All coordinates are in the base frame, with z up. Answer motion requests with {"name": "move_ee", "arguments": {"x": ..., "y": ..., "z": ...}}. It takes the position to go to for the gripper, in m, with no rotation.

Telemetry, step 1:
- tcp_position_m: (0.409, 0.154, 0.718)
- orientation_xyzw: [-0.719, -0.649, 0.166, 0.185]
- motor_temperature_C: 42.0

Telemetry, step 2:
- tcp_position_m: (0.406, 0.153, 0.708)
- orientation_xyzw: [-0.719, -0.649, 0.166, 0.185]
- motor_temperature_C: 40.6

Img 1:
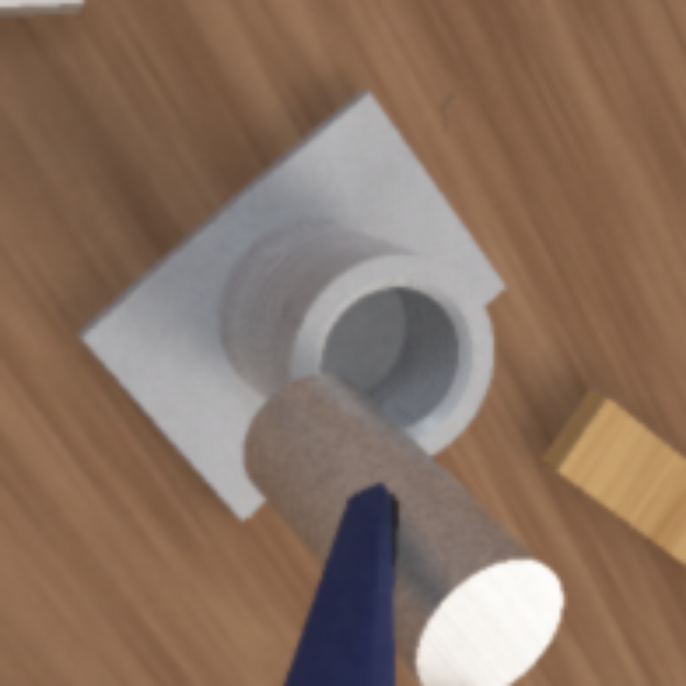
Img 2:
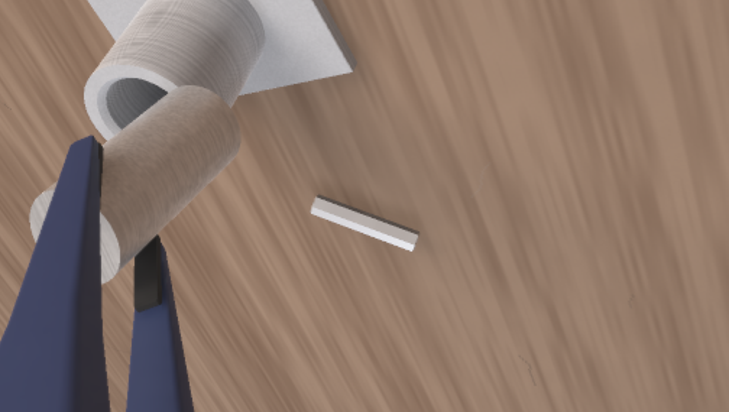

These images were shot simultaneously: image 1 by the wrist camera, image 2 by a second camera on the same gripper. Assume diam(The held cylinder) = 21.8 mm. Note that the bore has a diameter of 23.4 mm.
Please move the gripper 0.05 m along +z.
{"name": "move_ee", "arguments": {"x": 0.406, "y": 0.153, "z": 0.758}}
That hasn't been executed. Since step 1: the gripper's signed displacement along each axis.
(-0.003, -0.001, -0.010)
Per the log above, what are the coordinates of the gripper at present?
(0.406, 0.153, 0.708)
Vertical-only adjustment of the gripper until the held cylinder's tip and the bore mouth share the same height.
{"name": "move_ee", "arguments": {"x": 0.406, "y": 0.153, "z": 0.704}}
